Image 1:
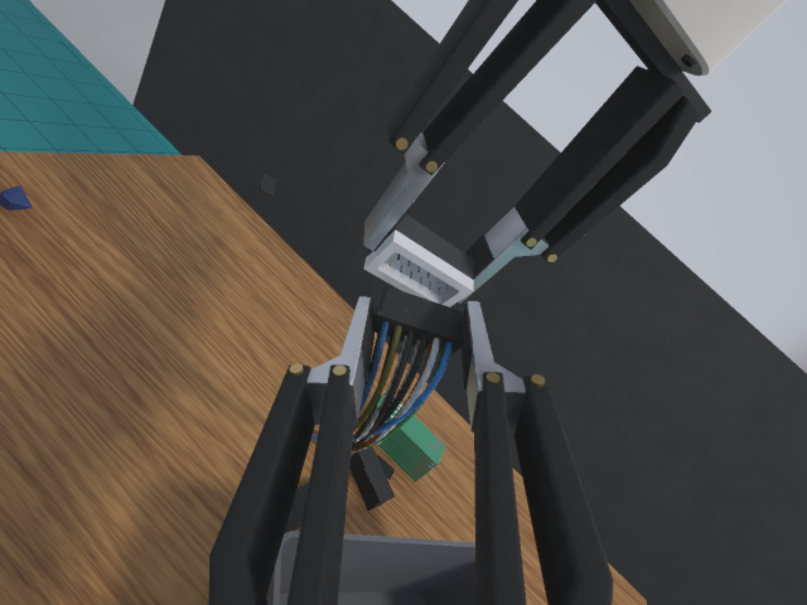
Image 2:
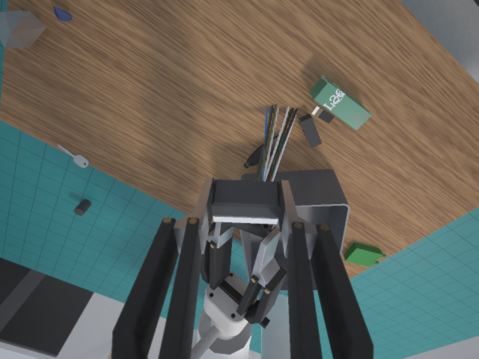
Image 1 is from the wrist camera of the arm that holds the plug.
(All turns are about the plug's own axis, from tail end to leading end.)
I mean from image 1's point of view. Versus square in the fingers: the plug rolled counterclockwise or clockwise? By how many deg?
clockwise, 18.7°

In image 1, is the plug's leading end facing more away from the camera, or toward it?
away

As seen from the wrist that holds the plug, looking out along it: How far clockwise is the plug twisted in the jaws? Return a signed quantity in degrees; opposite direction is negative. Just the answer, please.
18.7

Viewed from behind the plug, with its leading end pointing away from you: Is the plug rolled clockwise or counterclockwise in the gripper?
clockwise

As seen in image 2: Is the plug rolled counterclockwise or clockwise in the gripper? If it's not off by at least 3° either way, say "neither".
counterclockwise
